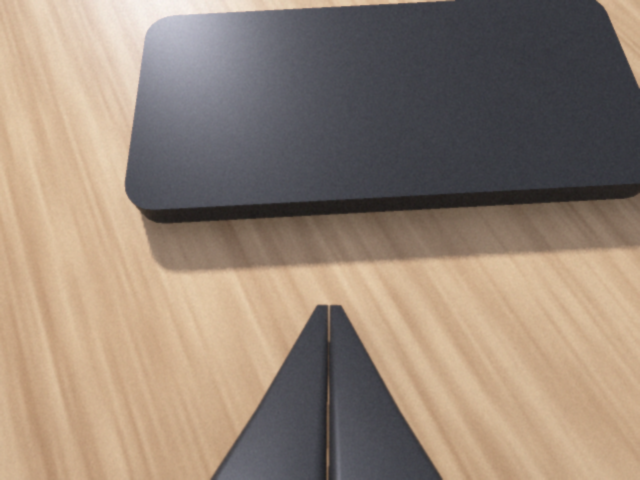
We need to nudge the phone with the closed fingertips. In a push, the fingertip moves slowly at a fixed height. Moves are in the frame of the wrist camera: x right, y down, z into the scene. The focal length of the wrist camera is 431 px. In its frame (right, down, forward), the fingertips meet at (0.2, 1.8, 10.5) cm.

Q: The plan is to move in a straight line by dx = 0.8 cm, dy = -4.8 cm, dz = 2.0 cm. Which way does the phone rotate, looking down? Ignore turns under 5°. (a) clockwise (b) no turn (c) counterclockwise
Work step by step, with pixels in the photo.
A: The push goes from (329, 313) to (355, 134).
In the photo, it goes mostly up.
The center of mass is at (383, 100).
The push's line passes left of the center of mass.
Pushing up, left of the center of mass, turns it clockwise.
Answer: a

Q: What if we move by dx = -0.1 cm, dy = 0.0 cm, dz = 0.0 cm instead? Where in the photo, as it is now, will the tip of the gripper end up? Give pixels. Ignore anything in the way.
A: (326, 313)
